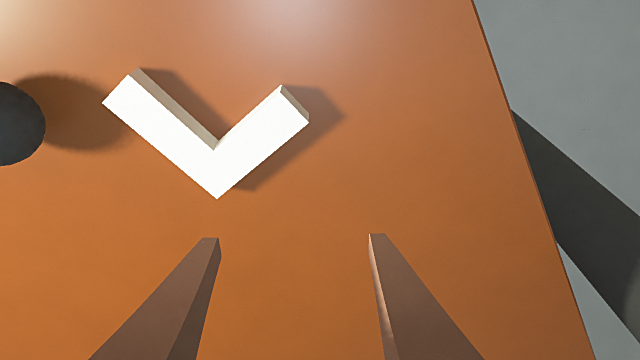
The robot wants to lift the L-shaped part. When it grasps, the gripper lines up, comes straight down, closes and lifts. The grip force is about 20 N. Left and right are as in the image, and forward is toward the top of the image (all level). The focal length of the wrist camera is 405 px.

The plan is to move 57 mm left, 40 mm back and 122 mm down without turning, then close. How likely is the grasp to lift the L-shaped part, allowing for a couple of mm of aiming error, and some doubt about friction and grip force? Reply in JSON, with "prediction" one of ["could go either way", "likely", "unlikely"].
{"prediction": "unlikely"}
